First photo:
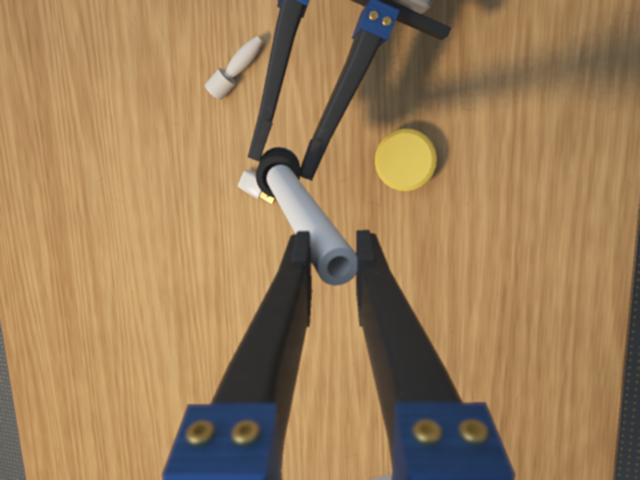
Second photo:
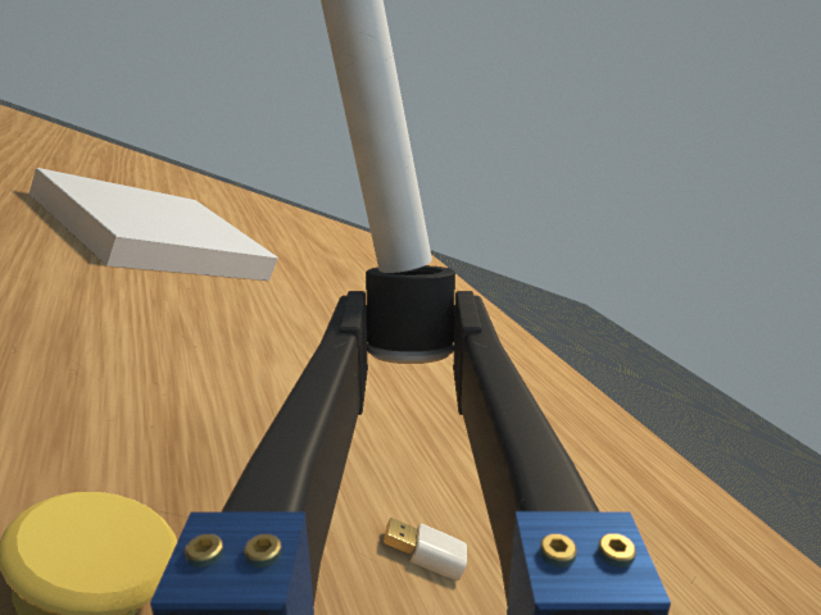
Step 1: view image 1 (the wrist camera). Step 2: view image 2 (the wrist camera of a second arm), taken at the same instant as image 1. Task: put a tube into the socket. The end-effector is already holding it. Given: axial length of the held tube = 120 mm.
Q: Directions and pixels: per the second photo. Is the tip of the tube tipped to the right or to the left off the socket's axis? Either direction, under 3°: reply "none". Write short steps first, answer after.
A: Tip at (405, 264)
50 mm back along its center line: (367, 79)
If it were straight, that would be at (405, 78)
The difference has a component of 36.6 px to the left
At about 3.81 px/mm, that's 36.6 / 3.81 = 9.6 mm
Its rear end leans asin(9.6 / 50) = 11° that way, so its tip points to the right
Answer: Right
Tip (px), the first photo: (280, 178)
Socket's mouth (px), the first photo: (277, 177)
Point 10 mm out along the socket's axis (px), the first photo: (276, 183)
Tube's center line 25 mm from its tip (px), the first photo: (288, 190)
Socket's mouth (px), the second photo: (410, 270)
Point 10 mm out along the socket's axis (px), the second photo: (410, 235)
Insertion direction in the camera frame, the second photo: [0.00, 0.98, 0.20]
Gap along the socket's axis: 1.8 mm
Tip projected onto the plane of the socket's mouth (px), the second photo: (405, 270)
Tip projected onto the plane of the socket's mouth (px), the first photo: (280, 177)

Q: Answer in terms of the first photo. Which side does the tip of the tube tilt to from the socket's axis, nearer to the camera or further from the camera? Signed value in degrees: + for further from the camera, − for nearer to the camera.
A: 4

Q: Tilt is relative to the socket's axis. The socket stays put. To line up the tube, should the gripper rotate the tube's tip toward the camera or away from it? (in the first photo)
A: Rotate the tip 4° toward the camera.
